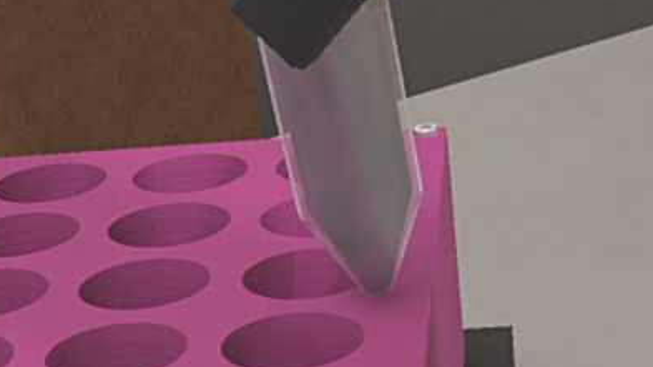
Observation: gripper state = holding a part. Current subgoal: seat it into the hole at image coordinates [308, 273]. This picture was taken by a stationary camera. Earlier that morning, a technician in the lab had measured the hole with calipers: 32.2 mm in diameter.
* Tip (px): x=378, y=287
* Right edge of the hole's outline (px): x=375, y=266
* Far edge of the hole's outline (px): x=307, y=249
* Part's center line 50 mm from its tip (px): x=340, y=106
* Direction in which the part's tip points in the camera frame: [0.18, 0.77, 0.61]
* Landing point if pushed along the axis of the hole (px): x=378, y=291
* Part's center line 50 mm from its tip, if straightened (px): x=357, y=79
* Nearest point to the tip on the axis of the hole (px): x=308, y=269
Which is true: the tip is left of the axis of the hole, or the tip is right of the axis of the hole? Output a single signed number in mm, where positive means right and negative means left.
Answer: +16
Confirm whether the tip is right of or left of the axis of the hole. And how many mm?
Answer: Right, 16 mm
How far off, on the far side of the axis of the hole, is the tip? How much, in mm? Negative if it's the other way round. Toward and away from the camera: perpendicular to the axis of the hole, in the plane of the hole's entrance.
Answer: -16
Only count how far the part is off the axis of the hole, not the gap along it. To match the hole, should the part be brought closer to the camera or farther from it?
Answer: Farther
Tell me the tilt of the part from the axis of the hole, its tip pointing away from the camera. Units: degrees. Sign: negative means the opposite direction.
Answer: +14.7
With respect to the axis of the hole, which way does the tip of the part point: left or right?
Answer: Right
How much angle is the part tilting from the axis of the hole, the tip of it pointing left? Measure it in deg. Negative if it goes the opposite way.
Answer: -5.1
